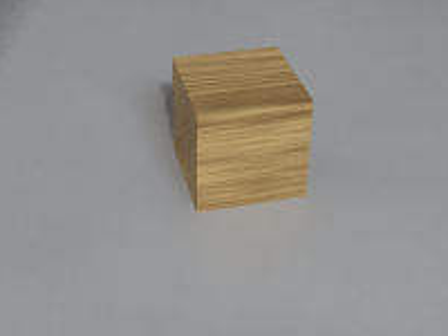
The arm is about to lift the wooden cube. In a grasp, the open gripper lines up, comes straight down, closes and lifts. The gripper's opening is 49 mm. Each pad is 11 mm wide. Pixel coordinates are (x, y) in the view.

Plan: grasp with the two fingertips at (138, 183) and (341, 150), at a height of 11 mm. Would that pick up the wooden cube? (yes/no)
yes
